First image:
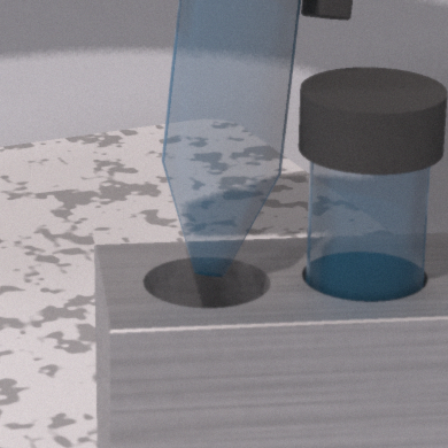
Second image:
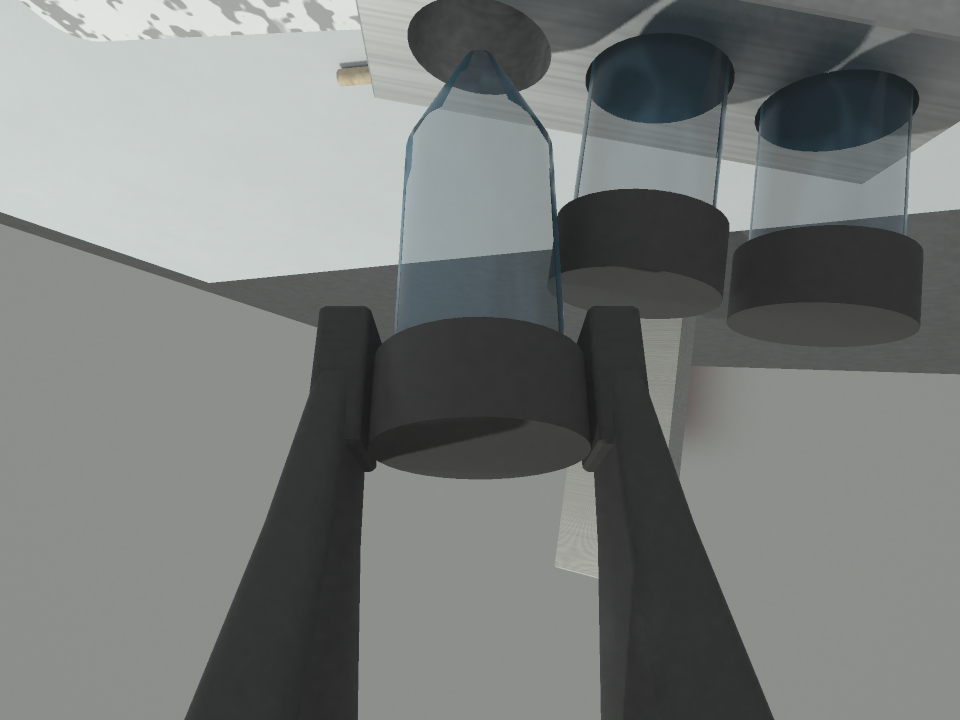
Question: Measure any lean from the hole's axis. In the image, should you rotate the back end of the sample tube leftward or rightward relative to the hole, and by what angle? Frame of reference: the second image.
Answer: Leftward, 7°
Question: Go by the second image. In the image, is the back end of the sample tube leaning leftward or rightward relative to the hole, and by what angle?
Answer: Rightward, 7°
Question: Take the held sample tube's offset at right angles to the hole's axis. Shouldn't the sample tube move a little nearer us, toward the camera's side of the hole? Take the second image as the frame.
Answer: Yes
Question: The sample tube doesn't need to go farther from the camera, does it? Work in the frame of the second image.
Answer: No, it doesn't.
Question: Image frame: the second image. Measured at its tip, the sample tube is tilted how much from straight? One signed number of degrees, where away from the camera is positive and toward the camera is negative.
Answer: +16°
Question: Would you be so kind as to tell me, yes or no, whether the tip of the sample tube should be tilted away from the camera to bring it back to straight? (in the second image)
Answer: No
